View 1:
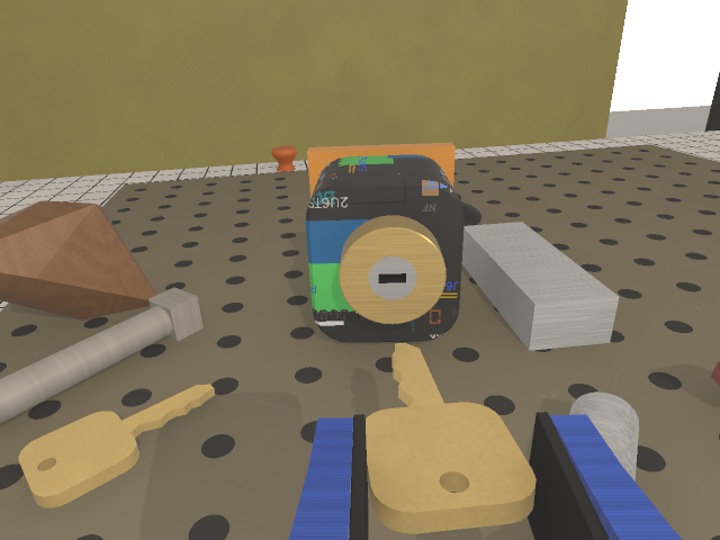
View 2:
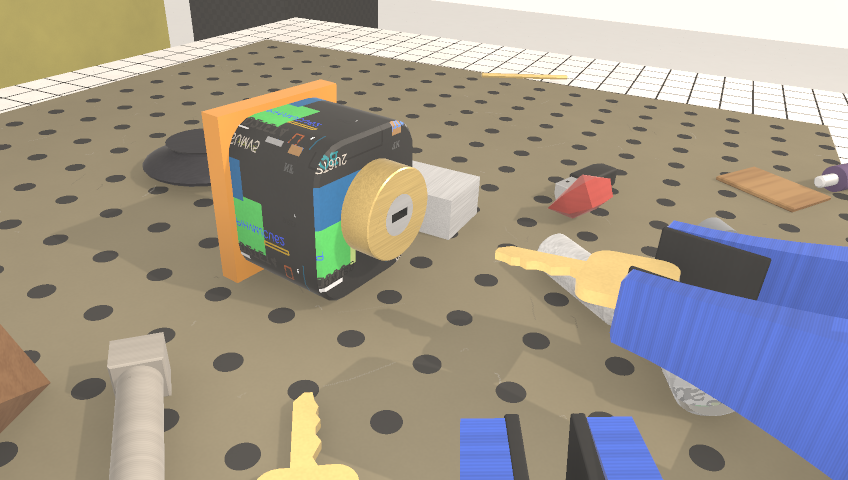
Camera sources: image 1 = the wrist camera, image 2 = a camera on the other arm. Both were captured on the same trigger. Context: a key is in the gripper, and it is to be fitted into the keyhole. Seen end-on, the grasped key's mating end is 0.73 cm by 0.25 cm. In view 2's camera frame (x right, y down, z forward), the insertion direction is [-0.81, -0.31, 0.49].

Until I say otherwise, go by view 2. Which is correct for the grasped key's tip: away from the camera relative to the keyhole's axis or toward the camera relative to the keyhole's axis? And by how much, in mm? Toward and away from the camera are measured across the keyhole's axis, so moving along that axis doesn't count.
0 mm

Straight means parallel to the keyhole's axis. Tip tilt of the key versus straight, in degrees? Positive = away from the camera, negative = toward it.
-3°
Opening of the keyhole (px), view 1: (392, 278)
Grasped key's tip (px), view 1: (399, 348)
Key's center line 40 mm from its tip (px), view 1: (449, 480)
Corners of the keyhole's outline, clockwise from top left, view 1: (378, 274), (406, 273), (406, 282), (378, 283)
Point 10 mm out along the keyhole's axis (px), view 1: (394, 295)
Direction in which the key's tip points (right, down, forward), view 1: [-0.09, -0.33, 0.94]
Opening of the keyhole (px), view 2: (399, 214)
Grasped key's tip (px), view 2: (496, 253)
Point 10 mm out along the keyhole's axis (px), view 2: (426, 225)
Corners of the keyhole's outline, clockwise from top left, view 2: (392, 215), (407, 206), (407, 214), (391, 223)
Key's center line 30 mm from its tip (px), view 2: (606, 276)
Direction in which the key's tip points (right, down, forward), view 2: [-0.88, -0.19, 0.44]
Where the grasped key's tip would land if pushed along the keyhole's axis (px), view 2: (399, 217)
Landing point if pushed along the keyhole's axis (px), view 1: (392, 281)
